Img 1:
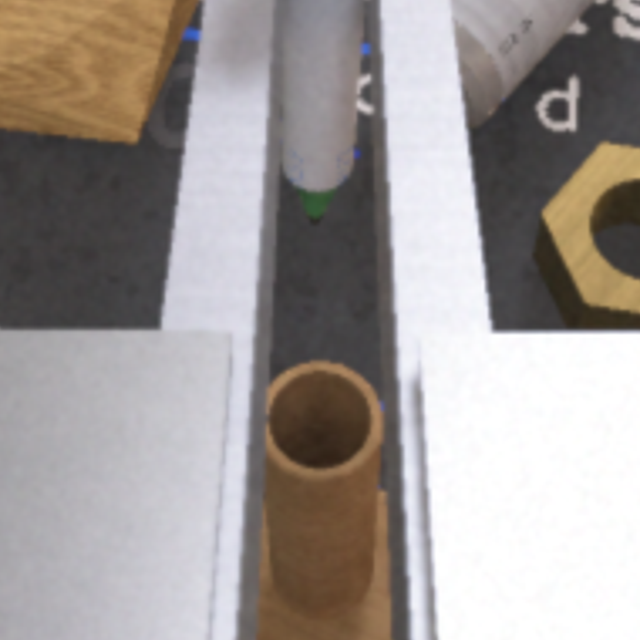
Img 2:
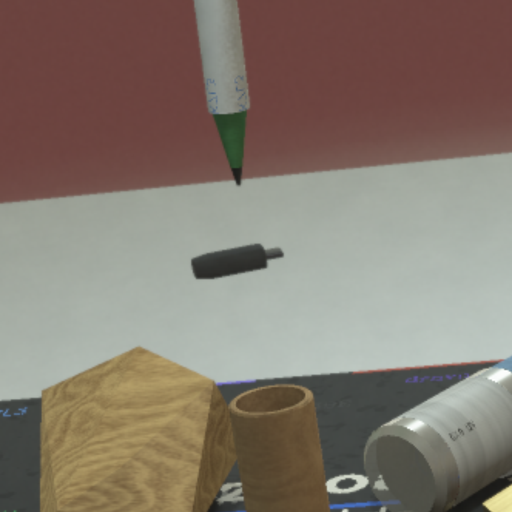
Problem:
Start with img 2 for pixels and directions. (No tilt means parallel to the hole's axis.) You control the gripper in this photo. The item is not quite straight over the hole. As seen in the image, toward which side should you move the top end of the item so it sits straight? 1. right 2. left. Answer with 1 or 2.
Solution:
2
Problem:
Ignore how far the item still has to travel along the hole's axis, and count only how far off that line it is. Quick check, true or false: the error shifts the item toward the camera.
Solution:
False
